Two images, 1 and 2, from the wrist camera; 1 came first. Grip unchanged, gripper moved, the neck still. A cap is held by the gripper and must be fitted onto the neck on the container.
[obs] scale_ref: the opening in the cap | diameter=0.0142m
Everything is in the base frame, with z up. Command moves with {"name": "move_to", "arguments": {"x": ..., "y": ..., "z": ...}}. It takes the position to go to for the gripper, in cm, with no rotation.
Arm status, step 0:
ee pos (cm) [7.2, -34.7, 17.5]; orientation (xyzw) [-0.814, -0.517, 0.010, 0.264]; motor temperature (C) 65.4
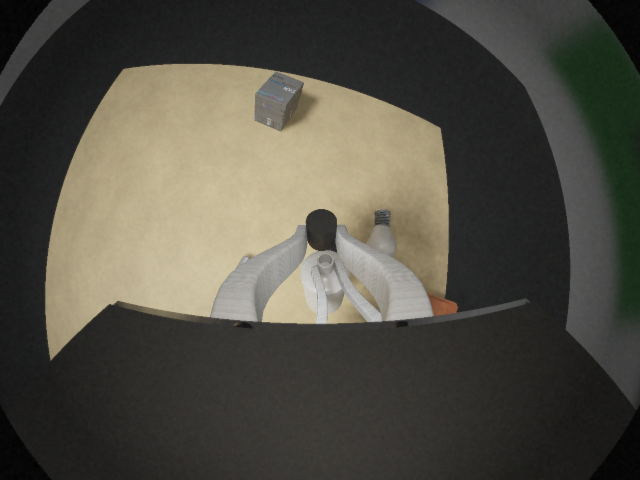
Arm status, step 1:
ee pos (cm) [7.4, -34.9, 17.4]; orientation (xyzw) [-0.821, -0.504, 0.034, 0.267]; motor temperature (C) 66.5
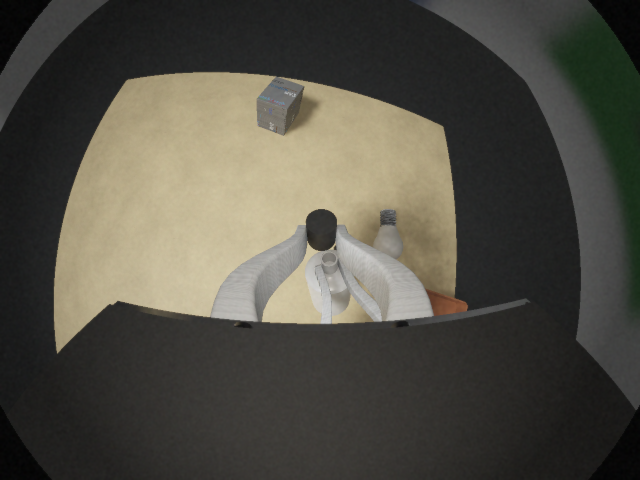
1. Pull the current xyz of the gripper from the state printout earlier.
[7.4, -34.9, 17.4]
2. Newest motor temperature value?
66.5 C
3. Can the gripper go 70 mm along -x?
{"name": "move_to", "arguments": {"x": 0.4, "y": -34.9, "z": 17.4}}
